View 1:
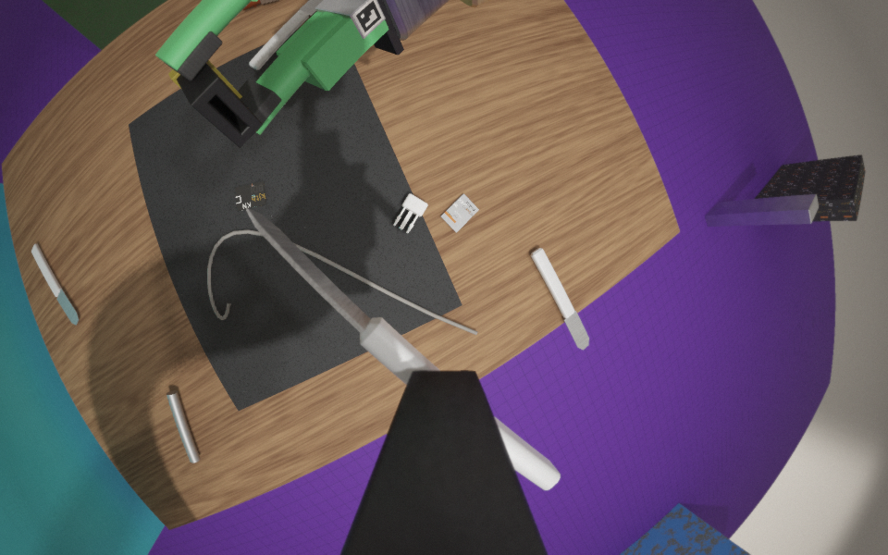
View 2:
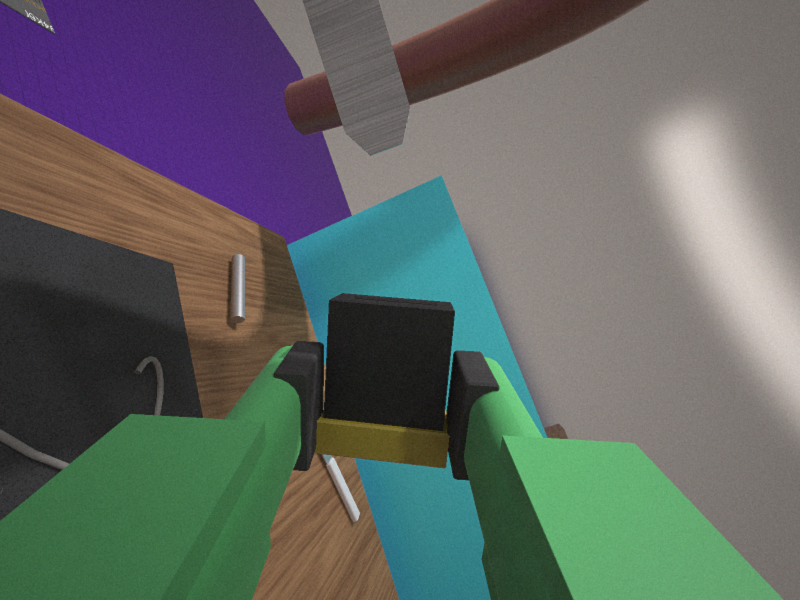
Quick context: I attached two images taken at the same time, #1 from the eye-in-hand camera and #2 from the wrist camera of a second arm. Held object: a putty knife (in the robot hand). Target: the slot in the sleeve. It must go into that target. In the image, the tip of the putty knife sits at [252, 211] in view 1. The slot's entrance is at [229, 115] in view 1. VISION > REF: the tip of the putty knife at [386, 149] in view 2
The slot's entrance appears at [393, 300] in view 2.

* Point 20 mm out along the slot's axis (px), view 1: [247, 138]
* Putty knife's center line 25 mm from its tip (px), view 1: [306, 267]
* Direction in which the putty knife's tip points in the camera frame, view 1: [-0.71, -0.69, -0.13]
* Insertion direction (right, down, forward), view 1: [-0.69, -0.68, 0.25]
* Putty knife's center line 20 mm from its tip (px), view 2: [363, 76]
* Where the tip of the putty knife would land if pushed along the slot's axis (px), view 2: [376, 292]
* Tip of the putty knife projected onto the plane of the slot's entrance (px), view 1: [213, 150]
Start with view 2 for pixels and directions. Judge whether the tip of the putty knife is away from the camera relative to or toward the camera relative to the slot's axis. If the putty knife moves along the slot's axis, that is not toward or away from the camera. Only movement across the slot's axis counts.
Away
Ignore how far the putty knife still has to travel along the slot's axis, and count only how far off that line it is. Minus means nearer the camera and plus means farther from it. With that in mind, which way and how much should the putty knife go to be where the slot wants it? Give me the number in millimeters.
-14.3 mm
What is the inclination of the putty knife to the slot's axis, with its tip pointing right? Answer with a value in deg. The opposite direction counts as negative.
22
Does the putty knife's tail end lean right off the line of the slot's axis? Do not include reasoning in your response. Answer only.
No
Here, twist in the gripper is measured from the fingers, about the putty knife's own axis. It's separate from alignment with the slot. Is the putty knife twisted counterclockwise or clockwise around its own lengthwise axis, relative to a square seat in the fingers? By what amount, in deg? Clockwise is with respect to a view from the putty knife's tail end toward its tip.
32° counterclockwise
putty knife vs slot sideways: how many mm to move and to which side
4.8 mm, right
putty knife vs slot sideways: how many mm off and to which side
4.8 mm, left
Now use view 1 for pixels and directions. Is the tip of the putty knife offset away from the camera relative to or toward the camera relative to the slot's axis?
Away
